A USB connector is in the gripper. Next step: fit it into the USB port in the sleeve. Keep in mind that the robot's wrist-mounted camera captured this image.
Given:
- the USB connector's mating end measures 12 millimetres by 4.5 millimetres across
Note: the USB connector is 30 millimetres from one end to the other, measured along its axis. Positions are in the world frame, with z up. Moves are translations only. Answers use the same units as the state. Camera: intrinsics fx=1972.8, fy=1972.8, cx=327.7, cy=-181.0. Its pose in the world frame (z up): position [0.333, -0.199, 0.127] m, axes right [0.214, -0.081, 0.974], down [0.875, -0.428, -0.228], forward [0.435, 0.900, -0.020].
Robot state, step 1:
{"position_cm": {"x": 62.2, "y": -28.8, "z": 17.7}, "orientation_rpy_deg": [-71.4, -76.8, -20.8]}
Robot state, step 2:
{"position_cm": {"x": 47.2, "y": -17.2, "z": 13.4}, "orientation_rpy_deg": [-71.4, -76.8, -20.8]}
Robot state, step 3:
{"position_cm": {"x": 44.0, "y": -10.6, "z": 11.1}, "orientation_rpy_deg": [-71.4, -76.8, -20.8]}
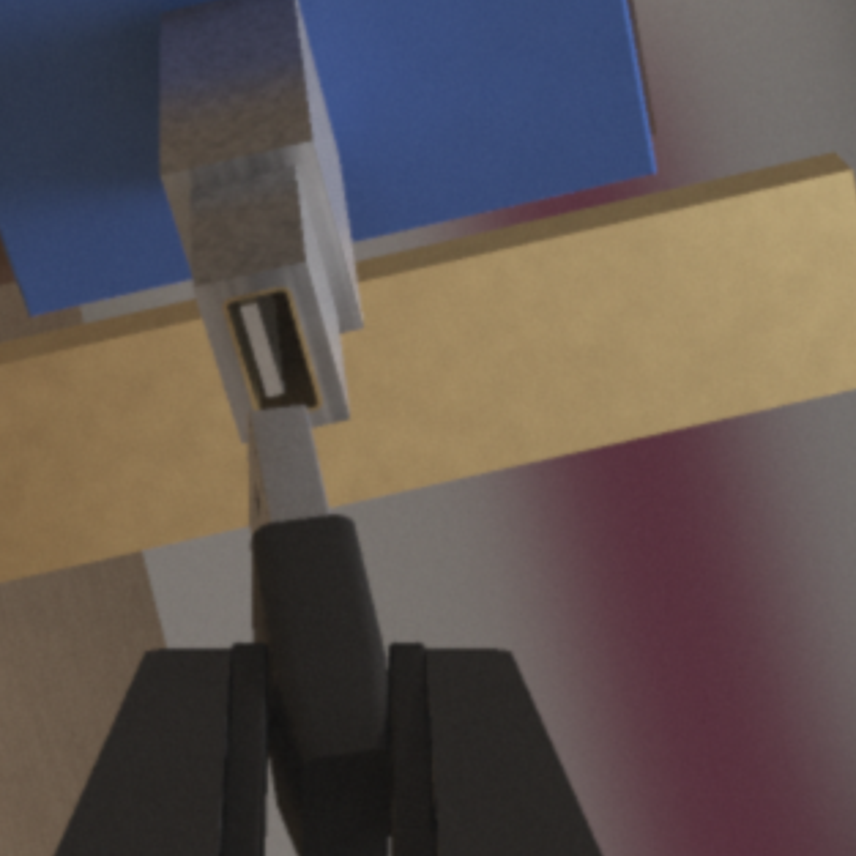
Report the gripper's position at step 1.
{"x": 62.2, "y": -28.8, "z": 17.7}
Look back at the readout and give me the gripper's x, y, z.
{"x": 44.0, "y": -10.6, "z": 11.1}
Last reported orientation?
[-71.4, -76.8, -20.8]
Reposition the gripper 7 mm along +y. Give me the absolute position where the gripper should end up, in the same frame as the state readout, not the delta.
{"x": 44.0, "y": -9.9, "z": 11.1}
